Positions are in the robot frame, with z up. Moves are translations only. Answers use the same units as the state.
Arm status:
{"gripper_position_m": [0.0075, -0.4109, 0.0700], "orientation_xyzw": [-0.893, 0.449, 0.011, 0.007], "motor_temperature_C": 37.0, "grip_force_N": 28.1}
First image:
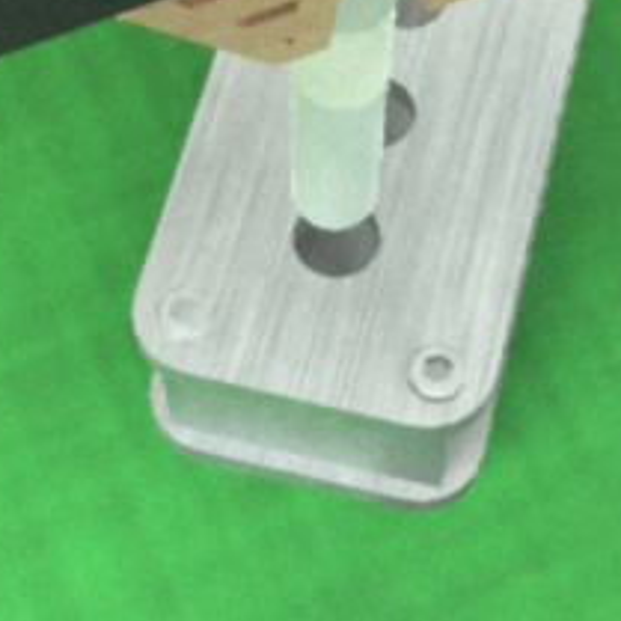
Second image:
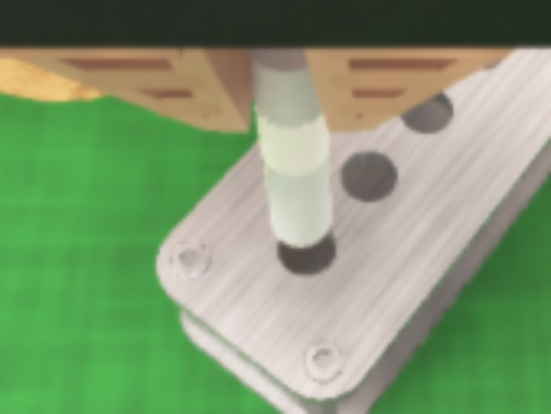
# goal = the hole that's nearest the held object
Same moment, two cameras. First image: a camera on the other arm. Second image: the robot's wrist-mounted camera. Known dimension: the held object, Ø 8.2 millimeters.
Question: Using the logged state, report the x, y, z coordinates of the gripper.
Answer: [0.0075, -0.4109, 0.0700]
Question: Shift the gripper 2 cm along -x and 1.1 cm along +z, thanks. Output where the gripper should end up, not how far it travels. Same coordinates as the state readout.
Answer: [-0.0125, -0.4109, 0.0810]
